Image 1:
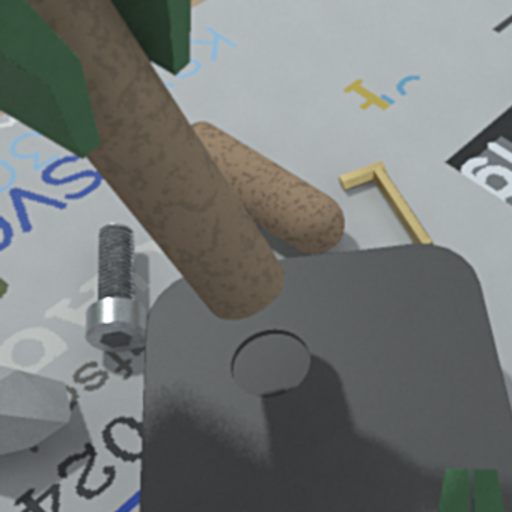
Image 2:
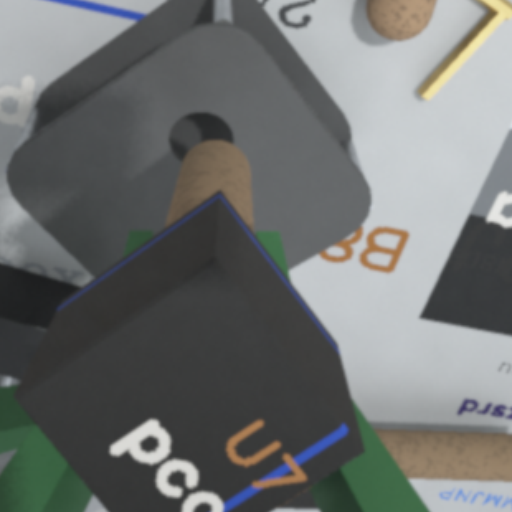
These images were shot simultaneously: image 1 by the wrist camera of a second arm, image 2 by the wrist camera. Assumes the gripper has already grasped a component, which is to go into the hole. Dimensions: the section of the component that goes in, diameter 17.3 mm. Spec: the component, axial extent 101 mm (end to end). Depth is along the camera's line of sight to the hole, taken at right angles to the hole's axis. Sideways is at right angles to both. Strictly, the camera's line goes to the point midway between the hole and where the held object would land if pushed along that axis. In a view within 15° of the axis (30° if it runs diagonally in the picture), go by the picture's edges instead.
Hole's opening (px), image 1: (270, 362)
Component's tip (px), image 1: (246, 287)
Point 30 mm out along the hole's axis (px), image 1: (245, 290)
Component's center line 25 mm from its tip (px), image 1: (185, 203)
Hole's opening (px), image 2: (201, 140)
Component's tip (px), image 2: (215, 174)
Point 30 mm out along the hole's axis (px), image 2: (199, 205)
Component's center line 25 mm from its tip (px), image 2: (211, 207)
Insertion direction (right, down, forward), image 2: [0.00, -0.43, 0.90]
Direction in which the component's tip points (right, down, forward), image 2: [0.03, -0.14, 0.99]
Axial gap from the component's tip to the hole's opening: 23 mm
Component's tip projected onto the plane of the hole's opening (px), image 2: (215, 127)
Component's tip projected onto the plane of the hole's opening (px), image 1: (264, 342)
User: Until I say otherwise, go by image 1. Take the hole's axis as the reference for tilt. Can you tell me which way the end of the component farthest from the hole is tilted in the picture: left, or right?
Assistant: Left
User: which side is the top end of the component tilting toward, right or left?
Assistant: left
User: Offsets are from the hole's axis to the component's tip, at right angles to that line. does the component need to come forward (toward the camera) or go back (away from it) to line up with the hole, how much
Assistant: forward, 6 mm
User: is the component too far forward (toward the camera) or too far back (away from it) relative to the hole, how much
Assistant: too far back, 6 mm
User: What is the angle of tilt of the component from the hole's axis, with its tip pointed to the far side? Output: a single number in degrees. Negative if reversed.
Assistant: -12
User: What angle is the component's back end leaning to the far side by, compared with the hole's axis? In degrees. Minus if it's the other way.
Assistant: 12
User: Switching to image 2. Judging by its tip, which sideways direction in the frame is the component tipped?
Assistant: Right
